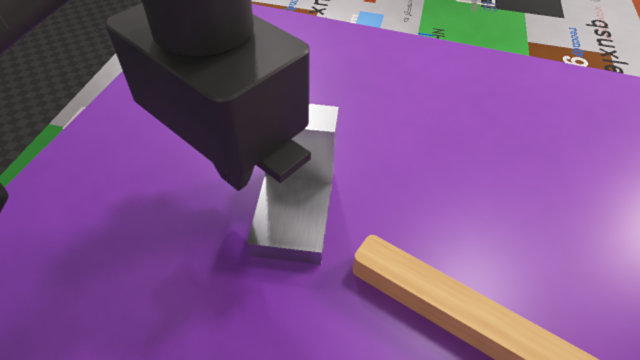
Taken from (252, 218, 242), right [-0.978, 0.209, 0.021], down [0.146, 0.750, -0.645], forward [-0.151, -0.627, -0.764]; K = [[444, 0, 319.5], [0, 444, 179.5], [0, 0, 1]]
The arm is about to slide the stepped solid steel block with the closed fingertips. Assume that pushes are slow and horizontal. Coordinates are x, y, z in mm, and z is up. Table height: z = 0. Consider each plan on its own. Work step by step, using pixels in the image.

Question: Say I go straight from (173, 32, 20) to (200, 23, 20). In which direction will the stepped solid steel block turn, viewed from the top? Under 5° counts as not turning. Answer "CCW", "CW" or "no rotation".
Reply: Center of mass: (297, 174)
Path: (369, 168) to (328, 164)
Looking along the push, its line passes 14 mm right of the center of mass.
Pushing on the right turns it counterclockwise.
Answer: CCW

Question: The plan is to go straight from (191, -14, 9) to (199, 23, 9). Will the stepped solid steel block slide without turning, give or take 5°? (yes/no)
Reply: Center of mass: (297, 174)
Path: (328, 135) to (329, 173)
Looking along the push, its line passes 22 mm left of the center of mass.
Pushing on the left turns it clockwise.
Answer: no

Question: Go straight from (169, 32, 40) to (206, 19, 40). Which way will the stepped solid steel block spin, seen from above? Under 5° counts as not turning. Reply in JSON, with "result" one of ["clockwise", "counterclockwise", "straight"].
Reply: Center of mass: (297, 174)
Path: (379, 146) to (318, 140)
Looking along the push, its line passes 16 mm right of the center of mass.
Pushing on the right turns it counterclockwise.
Answer: {"result": "counterclockwise"}
